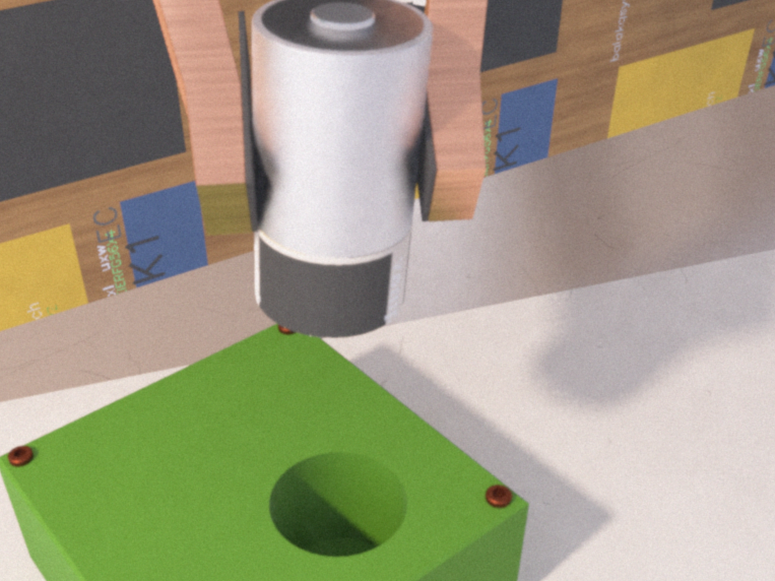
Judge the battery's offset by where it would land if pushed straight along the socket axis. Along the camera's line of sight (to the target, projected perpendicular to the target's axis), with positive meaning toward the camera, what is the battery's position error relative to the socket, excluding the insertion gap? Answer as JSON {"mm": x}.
{"mm": -9}
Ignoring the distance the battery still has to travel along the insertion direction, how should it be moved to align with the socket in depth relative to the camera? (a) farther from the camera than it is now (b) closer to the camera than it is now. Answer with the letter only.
b
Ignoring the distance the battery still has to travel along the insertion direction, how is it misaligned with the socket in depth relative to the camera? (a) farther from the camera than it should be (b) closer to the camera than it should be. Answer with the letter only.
a
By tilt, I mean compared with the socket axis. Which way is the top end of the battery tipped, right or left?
It's tipped right.
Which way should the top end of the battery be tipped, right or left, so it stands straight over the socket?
It should be tipped left.
